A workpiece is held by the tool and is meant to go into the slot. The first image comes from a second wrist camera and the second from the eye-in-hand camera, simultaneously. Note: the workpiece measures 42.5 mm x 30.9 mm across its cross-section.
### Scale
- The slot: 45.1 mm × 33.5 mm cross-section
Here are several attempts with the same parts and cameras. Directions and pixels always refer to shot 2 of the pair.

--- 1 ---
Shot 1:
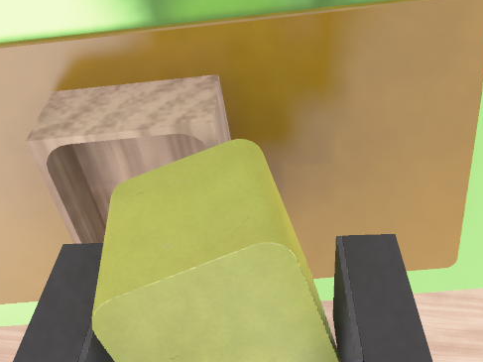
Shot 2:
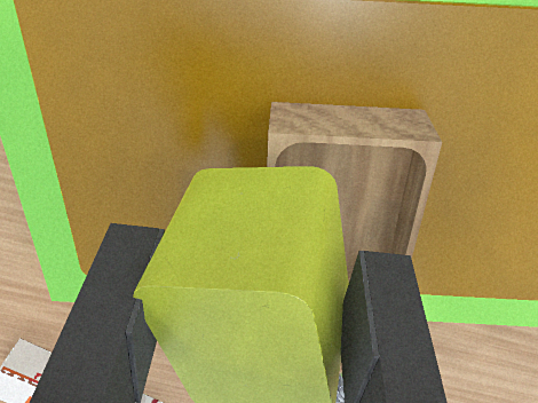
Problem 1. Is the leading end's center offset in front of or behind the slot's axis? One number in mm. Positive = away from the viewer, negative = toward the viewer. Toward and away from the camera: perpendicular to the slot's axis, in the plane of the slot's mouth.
-2.5

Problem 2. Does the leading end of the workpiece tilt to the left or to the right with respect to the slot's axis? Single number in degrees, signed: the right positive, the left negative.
10

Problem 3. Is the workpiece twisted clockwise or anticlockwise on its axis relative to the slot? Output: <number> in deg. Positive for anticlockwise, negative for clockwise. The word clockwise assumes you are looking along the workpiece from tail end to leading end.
12

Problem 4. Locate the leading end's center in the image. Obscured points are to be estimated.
(276, 242)

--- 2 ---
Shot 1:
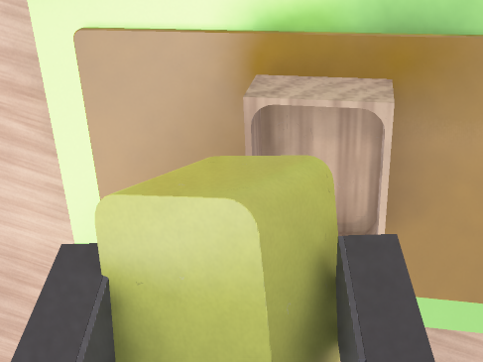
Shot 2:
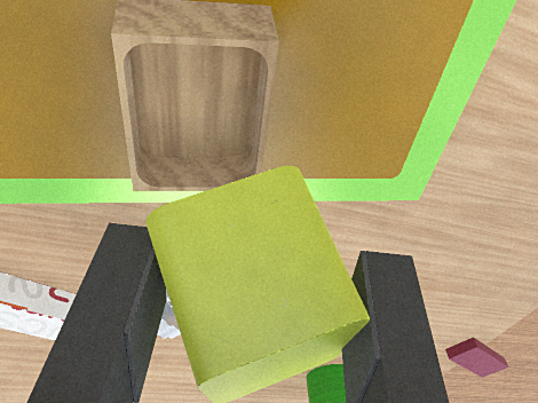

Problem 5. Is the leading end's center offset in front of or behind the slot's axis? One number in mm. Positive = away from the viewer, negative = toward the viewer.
2.8

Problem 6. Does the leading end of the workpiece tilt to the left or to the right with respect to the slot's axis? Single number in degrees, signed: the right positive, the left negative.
-15

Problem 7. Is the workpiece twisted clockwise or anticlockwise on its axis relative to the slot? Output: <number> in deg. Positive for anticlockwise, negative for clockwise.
9

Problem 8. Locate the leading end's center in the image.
(230, 231)
